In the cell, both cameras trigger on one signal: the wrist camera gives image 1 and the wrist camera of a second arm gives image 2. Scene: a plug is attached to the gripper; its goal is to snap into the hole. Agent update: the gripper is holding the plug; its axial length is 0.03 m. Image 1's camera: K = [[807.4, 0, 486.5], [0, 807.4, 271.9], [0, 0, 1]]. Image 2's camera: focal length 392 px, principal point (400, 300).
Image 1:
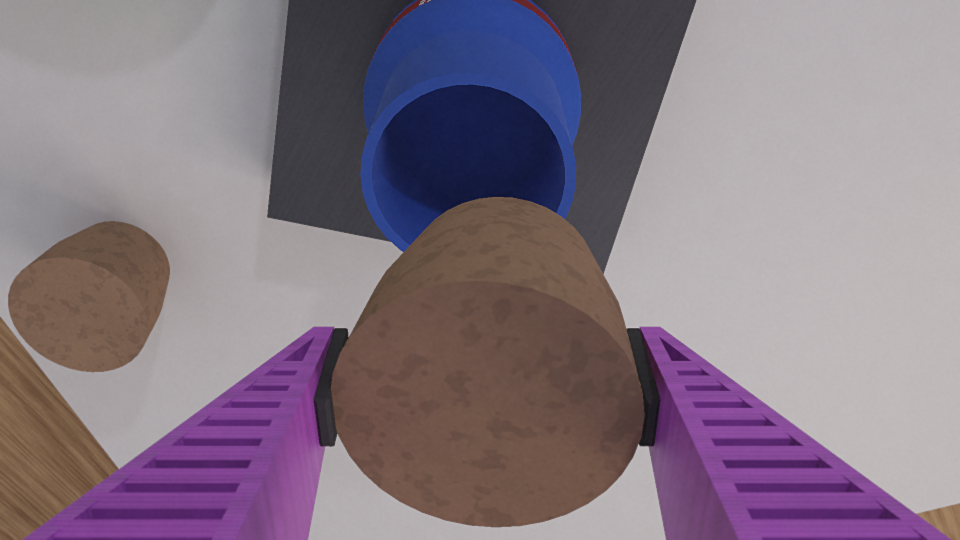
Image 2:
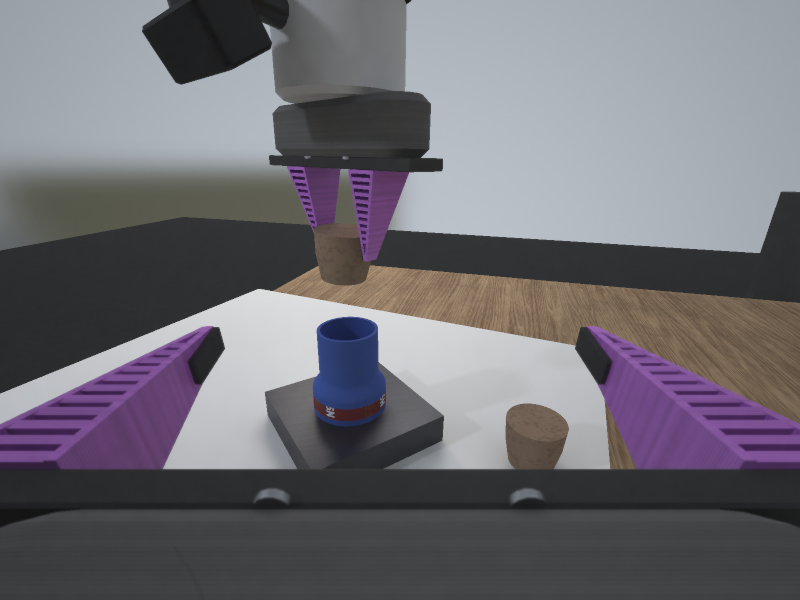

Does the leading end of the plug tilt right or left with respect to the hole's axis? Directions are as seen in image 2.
Left
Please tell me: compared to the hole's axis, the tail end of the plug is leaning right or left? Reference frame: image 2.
Right
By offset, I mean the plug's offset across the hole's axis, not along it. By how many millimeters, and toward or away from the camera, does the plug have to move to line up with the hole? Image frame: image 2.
6.1 mm toward the camera.
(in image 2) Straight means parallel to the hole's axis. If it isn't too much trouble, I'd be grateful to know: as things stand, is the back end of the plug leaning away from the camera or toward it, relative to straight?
Toward
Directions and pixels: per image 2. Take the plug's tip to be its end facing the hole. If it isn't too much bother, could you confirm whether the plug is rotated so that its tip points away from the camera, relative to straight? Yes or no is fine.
Yes
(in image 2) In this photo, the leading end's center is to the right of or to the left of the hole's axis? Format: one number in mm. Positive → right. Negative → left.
-1.1
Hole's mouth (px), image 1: (468, 179)
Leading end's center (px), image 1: (501, 283)
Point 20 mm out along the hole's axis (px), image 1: (466, 229)
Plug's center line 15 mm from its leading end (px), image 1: (494, 342)
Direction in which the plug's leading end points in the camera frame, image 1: [0.08, -0.50, 0.86]
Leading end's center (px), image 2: (343, 277)
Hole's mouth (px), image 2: (347, 328)
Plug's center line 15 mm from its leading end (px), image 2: (344, 254)
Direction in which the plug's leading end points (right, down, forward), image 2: [-0.08, 0.92, 0.39]
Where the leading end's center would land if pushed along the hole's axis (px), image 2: (345, 324)
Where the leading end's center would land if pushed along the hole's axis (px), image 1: (499, 194)
